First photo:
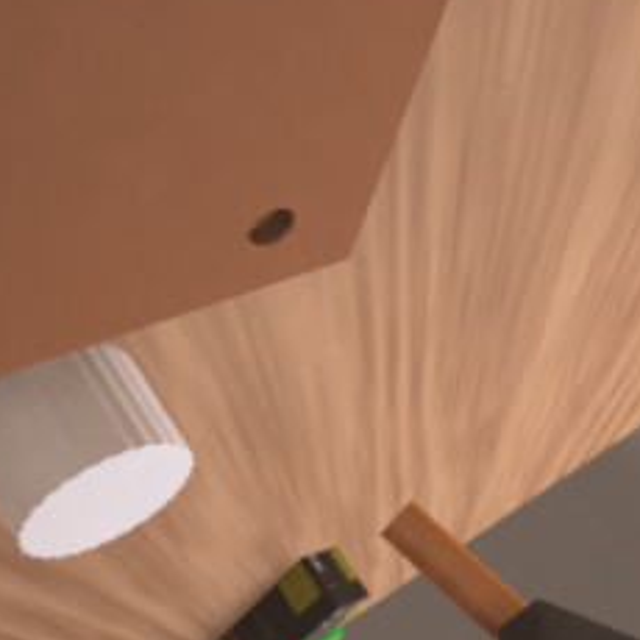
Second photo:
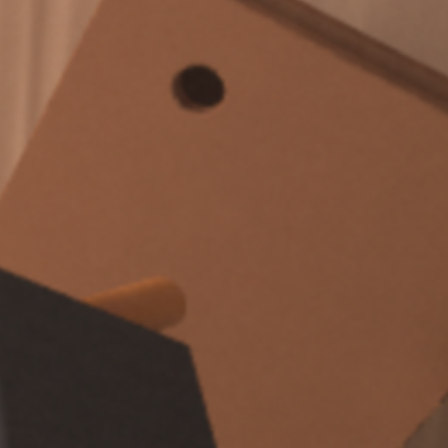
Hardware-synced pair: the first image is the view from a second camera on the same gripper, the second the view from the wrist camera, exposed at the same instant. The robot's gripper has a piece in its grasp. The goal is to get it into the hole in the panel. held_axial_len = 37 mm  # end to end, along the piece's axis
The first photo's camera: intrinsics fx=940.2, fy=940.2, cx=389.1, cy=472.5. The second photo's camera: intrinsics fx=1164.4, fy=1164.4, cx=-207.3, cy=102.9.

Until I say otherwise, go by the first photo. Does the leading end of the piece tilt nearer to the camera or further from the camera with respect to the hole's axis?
nearer

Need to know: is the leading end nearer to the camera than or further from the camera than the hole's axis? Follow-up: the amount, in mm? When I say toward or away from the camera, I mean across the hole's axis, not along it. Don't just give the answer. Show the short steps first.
The first photo: leading end at [395, 516], hole at [271, 229]
The second photo: leading end at [162, 302], hole at [198, 90]
Let g be the gap along the axis, d the offset away from the first photo's camera, and s the offset to the right in the first photo
s ≈ -8.2 mm
In the first photo it looks 33.0 mm out along the axis: 0.86 g + 0.52 d + 0.02 s = 33.0
In the second photo it looks 18.6 mm out along the axis: 0.39 g - 0.64 d + 0.66 s = 18.6
Solving: g = 44.8 mm, d = -10.2 mm
Answer: nearer, 10.2 mm

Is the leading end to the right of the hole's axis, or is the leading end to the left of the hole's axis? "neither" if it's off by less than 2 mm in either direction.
left

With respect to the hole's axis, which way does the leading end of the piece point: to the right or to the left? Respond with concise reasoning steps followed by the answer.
Leading end at [395, 516]
10 mm back along its center line: [461, 576]
If it were straight, that would be at [446, 589]
The difference has a component of 18.5 px to the right
At about 8.99 px/mm, that's 18.5 / 8.99 = 2.1 mm
Its tail end leans asin(2.1 / 10) = 12° that way, so its leading end points to the left
Answer: left
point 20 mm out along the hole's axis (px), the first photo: [352, 339]
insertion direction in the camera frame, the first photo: [-0.56, -0.79, 0.26]
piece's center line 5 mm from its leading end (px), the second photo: [137, 310]
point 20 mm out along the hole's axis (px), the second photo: [151, 135]
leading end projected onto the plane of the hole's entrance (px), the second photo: [266, 161]
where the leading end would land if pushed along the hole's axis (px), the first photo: [194, 231]

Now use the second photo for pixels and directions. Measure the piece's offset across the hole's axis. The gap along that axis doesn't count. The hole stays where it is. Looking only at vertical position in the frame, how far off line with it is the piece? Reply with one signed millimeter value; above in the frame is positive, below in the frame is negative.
-8.2 mm

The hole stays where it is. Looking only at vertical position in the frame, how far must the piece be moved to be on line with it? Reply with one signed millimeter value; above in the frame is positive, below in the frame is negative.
+8.2 mm
